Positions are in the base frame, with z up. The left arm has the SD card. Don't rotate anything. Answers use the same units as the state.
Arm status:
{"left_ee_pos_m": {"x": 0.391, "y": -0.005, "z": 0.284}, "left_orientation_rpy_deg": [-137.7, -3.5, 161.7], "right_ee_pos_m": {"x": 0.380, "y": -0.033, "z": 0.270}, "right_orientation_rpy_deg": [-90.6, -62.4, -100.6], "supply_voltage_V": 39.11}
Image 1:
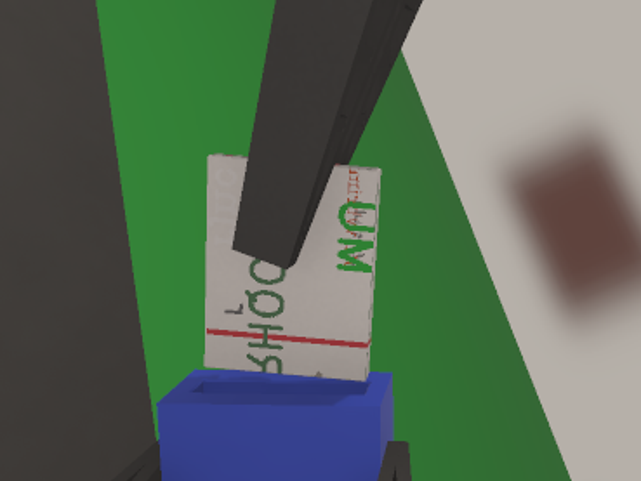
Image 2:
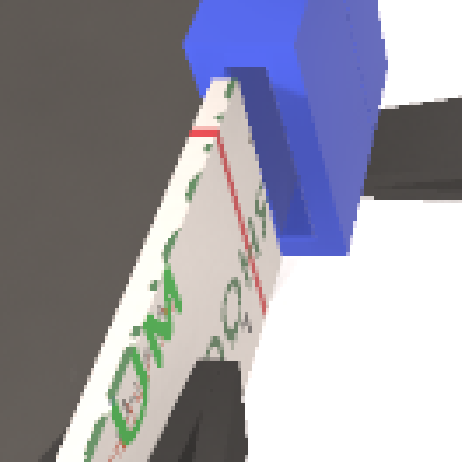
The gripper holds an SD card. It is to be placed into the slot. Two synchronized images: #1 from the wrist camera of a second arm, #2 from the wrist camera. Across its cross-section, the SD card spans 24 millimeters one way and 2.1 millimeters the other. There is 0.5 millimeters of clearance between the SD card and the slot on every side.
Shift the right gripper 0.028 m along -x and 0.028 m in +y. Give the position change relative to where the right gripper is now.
{"x": -0.028, "y": 0.028, "z": 0.000}
